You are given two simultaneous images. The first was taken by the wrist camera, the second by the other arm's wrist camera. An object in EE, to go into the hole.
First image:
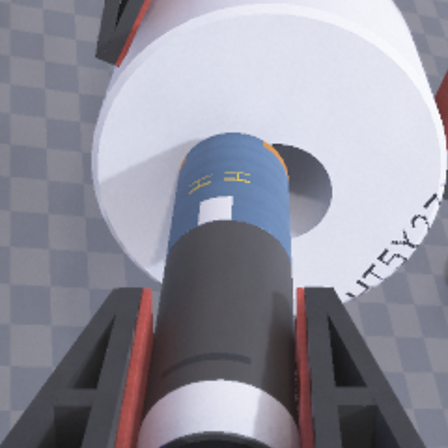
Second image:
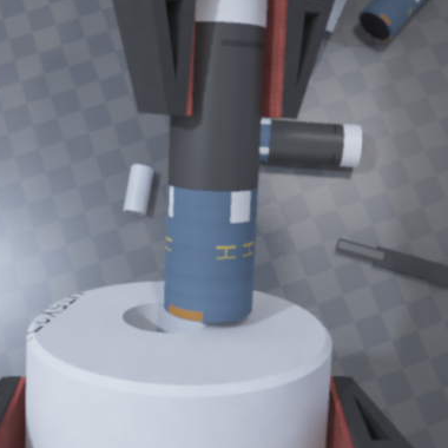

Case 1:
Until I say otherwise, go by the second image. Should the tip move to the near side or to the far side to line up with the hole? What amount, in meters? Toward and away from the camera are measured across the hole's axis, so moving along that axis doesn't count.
0.0003 m to the far side
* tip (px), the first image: (233, 180)
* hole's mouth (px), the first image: (277, 193)
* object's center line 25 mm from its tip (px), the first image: (228, 271)
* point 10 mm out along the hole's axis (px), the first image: (278, 226)
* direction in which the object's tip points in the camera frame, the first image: [0.00, -0.32, 0.95]
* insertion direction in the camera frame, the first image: [0.00, -0.32, 0.95]
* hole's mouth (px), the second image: (167, 316)
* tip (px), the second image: (207, 308)
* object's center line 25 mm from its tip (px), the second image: (212, 188)
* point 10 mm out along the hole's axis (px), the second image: (169, 269)
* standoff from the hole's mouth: 0.0021 m
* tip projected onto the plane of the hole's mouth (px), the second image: (207, 318)
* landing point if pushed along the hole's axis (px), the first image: (233, 173)
